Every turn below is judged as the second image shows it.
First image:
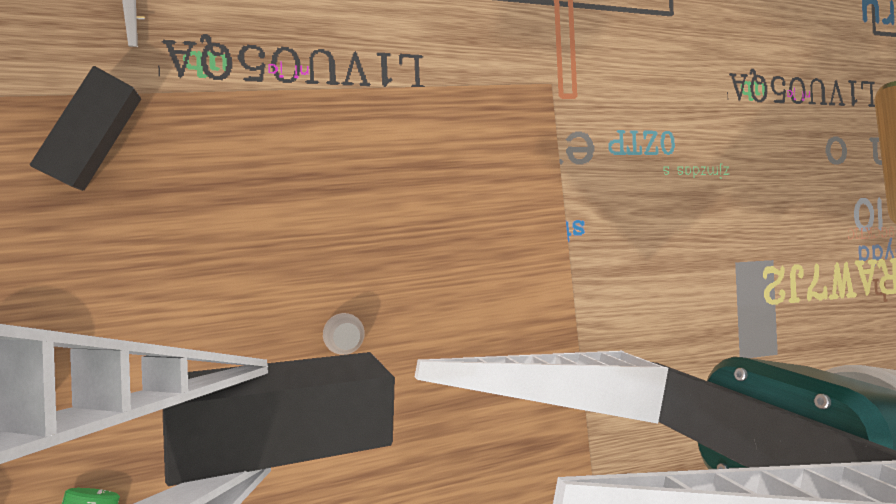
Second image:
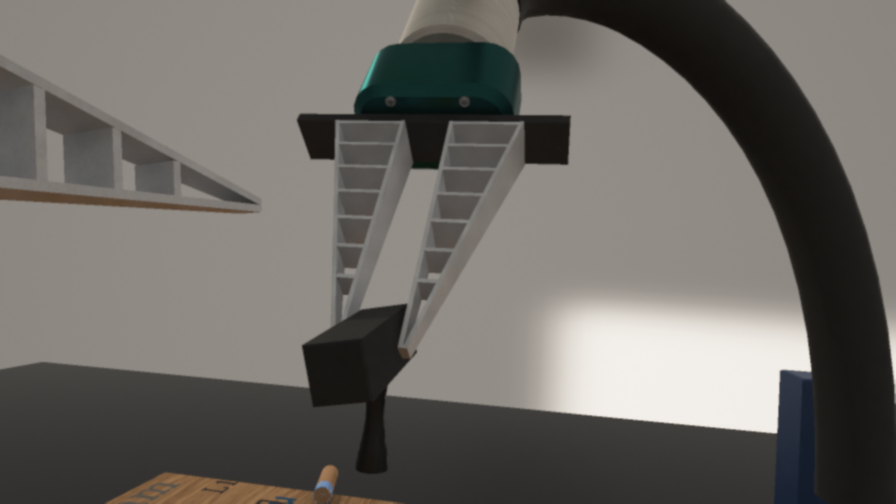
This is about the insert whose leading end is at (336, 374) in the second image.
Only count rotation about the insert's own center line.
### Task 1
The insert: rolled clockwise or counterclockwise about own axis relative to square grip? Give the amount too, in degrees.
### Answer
Counterclockwise, 11°
